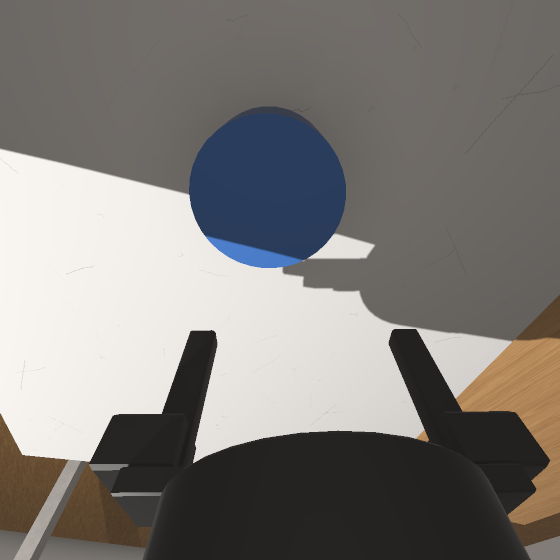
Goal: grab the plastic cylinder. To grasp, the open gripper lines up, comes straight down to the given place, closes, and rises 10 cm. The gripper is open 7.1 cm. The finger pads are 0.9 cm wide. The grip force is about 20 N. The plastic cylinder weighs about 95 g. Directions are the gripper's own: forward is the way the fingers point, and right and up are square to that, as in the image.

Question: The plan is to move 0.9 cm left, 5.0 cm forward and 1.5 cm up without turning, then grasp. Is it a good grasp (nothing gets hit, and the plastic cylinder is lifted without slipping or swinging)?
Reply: No

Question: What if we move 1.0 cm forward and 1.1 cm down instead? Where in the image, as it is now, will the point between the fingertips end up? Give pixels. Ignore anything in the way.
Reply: [301, 337]

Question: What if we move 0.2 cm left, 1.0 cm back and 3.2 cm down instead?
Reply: [297, 402]

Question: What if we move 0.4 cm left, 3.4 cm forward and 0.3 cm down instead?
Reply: [290, 292]

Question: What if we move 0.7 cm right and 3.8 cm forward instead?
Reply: [310, 282]

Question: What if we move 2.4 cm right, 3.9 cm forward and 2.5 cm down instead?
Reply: [338, 316]

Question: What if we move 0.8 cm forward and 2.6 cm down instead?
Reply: [299, 360]

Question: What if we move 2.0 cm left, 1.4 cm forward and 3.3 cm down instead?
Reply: [259, 361]
